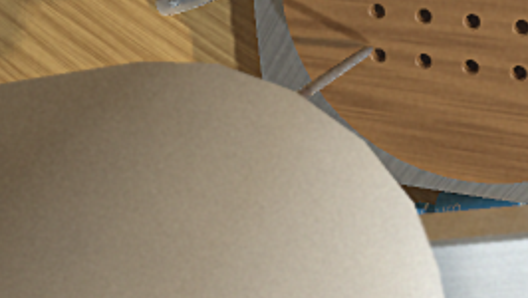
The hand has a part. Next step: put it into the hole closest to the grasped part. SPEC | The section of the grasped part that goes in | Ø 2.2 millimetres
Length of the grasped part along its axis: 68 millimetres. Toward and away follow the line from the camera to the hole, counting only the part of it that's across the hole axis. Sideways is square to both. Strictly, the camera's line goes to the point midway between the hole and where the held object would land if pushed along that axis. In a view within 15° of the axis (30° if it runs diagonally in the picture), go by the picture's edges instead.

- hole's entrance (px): (378, 55)
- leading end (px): (372, 47)
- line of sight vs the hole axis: 33°
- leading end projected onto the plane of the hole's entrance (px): (374, 44)

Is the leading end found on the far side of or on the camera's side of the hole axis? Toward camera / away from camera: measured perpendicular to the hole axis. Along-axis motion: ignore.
camera's side

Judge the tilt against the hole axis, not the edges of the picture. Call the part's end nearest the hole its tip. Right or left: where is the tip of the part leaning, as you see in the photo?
right

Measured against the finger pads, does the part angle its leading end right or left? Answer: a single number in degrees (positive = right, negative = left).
13

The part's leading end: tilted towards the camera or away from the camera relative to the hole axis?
away
